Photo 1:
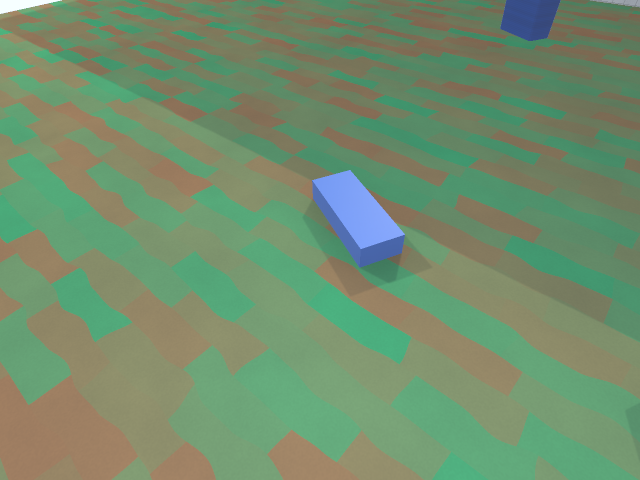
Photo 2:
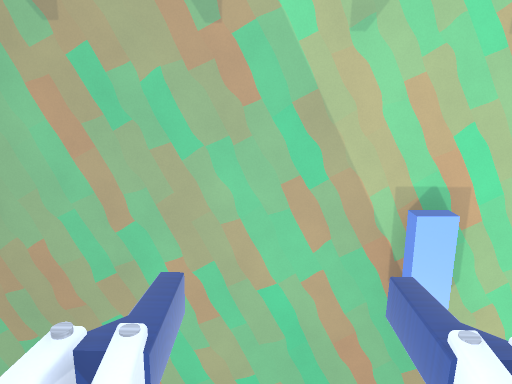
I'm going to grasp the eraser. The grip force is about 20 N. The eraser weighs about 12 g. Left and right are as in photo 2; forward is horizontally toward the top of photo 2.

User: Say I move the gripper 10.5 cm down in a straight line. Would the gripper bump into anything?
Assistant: Yes.
